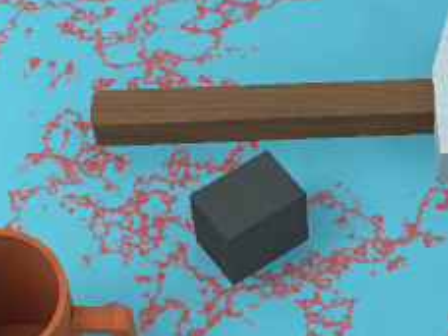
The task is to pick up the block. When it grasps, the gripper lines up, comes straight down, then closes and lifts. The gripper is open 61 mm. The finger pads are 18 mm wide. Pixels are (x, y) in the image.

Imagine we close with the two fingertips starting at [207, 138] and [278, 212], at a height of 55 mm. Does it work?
No
